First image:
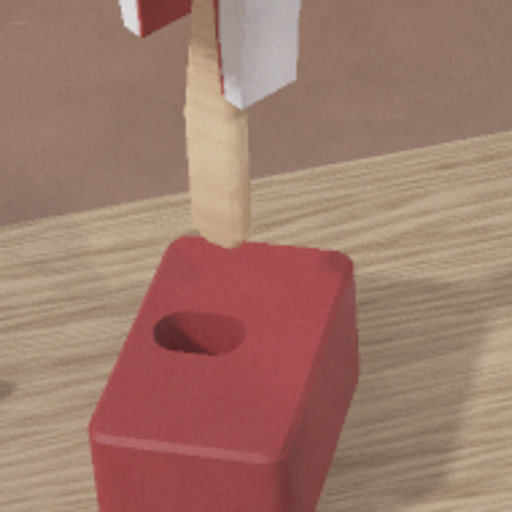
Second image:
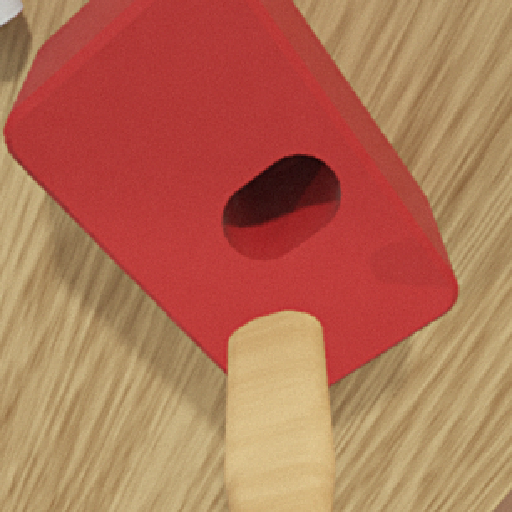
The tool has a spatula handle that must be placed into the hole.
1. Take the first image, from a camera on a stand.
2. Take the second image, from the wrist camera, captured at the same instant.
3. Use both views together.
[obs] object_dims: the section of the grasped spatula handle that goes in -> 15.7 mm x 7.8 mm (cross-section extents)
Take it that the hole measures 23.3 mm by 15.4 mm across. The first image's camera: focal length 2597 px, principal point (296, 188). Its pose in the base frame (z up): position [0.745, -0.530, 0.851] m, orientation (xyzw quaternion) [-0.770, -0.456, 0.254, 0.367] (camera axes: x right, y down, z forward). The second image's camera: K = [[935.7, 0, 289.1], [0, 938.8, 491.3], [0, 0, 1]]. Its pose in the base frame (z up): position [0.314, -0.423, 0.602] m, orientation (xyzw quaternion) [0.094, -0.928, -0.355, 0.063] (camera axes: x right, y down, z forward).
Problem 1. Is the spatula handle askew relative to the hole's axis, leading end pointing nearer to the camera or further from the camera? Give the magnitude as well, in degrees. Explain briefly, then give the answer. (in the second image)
If it were straight, the spatula handle would be seen about 32° from end-on
It's seen about 33° from end-on
Its rear end leans 33 - 32 = 1° further from the camera, so its leading end points nearer to the camera
Answer: Nearer, 1°
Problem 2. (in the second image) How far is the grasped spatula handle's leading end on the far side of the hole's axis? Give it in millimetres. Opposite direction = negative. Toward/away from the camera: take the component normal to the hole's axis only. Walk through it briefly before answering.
The second image: leading end at (274, 326), hole at (281, 209)
The first image: leading end at (223, 239), hole at (199, 332)
Let g be the gap along the axis, d the offset away from the second image's camera, and s the offset to the right in the second image
s ≈ -2.8 mm
In the second image it looks 18.3 mm out along the axis: 0.43 g + 0.9 d + 0.02 s = 18.3
In the first image it looks 21.6 mm out along the axis: 0.77 g + 0.4 d + 0.5 s = 21.6
Solving: g = 25.6 mm, d = 8.1 mm
Answer: 8.1
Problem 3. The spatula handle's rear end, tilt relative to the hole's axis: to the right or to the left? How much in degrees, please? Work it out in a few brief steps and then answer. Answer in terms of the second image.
Leading end at (274, 326)
30 mm back along its center line: (278, 444)
If it were straight, that would be at (282, 440)
The difference has a component of 4.3 px to the left
At about 7.03 px/mm, that's 4.3 / 7.03 = 0.6 mm
Its rear end leans asin(0.6 / 30) = 1° that way, so its leading end points to the right
Answer: Left, 1°
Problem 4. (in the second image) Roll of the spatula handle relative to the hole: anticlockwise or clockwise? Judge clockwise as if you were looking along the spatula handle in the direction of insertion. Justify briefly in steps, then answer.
Across its leading end, its midline runs from (247, 333) to (301, 318)
Matched to the hole, that would run from (252, 341) to (297, 311)
So it's rolled about 20° clockwise
Answer: Clockwise
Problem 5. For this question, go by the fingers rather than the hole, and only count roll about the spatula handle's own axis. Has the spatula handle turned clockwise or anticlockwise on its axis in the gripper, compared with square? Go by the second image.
Anticlockwise
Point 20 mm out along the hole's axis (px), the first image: (192, 269)
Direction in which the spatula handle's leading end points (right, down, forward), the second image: [-0.03, -0.69, 0.73]
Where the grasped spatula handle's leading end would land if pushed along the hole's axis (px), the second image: (269, 250)
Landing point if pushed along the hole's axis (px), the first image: (231, 322)
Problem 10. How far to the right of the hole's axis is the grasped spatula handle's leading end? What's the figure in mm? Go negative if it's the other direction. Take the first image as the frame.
7.9
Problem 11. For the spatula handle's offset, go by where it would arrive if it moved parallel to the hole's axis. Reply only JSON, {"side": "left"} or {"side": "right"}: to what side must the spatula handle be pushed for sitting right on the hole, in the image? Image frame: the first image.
{"side": "left"}
